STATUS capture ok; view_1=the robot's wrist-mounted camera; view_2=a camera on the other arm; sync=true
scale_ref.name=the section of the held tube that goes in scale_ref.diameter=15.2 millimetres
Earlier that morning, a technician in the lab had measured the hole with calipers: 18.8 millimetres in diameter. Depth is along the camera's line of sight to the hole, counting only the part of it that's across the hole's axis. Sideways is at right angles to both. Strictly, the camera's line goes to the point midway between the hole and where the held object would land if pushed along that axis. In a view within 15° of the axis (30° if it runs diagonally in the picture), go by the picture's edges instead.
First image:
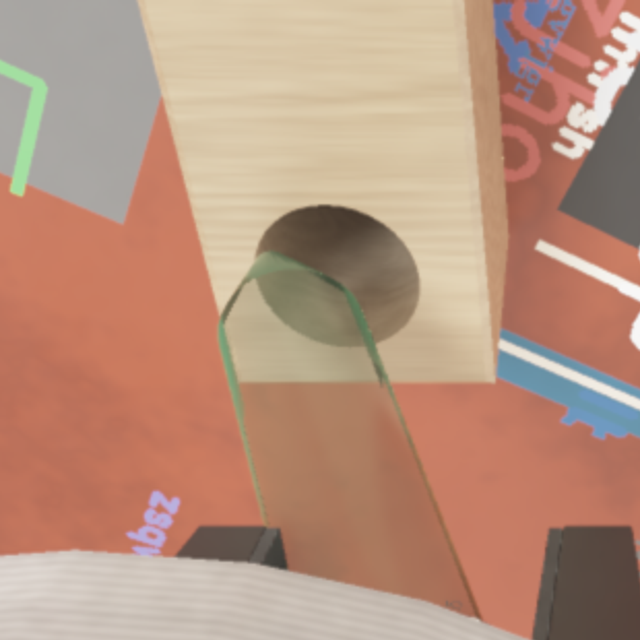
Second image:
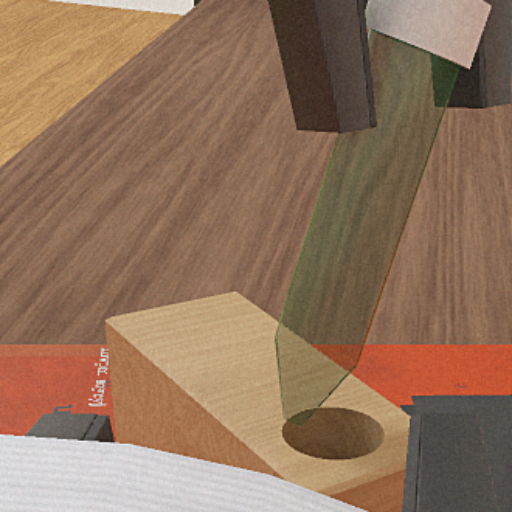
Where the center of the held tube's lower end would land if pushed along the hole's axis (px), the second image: (293, 433)

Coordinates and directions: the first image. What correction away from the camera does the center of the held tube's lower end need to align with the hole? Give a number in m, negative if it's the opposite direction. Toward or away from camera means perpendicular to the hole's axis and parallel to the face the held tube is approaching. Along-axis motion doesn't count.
0.0005
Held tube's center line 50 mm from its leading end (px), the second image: (383, 146)
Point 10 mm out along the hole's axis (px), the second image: (335, 384)

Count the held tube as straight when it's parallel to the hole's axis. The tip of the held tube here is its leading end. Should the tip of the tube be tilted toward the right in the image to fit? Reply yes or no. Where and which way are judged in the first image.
yes

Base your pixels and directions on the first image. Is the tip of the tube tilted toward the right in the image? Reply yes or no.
no
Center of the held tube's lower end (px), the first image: (271, 266)
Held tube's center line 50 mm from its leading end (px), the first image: (366, 562)
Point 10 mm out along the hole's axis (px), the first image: (325, 328)
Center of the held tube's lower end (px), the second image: (293, 420)
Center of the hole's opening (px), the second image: (333, 432)
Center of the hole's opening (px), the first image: (338, 279)
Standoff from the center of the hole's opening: 0.0028 m
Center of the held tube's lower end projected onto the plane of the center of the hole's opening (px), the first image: (275, 253)

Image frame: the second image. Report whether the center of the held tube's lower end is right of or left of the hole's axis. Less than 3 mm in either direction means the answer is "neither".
Left

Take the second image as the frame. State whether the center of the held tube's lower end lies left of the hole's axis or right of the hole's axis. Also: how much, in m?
Left, 0.0073 m
